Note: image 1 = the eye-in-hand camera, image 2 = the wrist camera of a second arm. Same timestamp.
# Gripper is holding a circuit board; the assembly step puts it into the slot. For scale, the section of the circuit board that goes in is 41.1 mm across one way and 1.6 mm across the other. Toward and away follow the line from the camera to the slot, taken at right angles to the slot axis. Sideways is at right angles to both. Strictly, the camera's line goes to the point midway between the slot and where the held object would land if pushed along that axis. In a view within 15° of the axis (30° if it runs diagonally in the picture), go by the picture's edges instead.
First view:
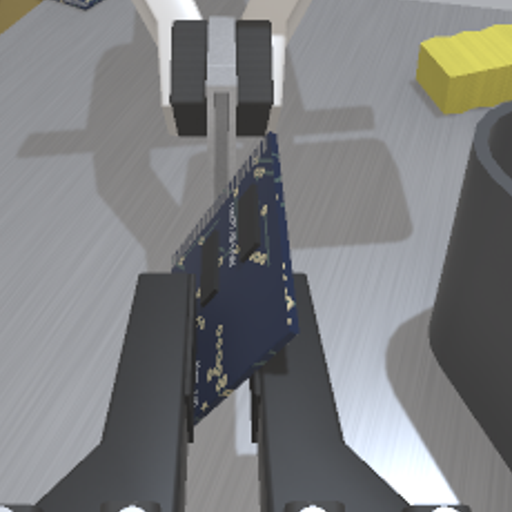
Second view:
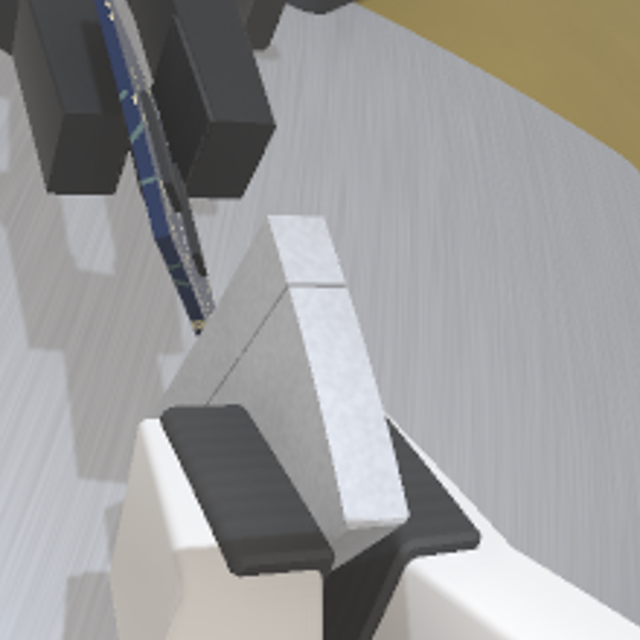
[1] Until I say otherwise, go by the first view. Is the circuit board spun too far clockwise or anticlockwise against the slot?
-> clockwise

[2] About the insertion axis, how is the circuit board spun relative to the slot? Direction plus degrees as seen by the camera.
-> CW 29.1°

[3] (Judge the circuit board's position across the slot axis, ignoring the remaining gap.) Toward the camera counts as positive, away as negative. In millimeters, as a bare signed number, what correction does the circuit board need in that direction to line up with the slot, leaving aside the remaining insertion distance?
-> 3

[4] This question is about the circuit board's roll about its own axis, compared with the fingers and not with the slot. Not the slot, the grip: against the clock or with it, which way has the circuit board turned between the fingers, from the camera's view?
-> with
